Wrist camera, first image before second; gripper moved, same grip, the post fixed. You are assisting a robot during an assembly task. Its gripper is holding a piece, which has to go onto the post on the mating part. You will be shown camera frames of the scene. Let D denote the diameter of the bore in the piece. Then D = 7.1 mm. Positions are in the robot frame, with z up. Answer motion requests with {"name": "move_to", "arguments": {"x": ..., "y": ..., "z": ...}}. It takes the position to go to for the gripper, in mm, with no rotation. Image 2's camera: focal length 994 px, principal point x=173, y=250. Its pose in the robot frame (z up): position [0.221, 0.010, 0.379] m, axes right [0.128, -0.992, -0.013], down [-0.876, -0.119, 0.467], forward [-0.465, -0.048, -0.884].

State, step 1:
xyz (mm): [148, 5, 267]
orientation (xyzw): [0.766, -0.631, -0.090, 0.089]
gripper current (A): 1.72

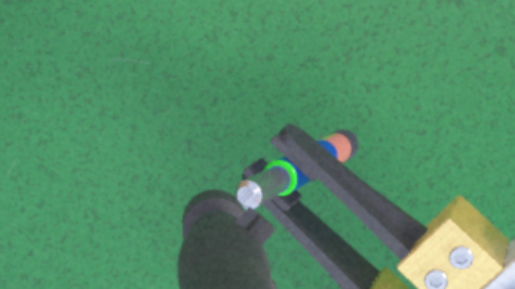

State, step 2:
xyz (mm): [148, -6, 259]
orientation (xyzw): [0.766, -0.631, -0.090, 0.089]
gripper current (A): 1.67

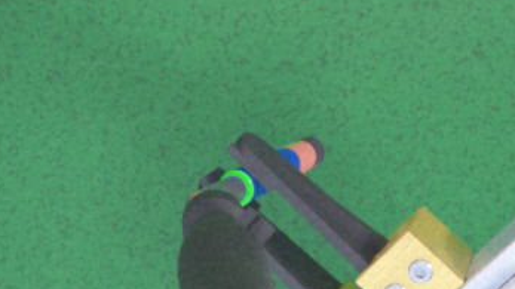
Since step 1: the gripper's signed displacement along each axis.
[0, -11, -8]
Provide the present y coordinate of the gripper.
-6 mm
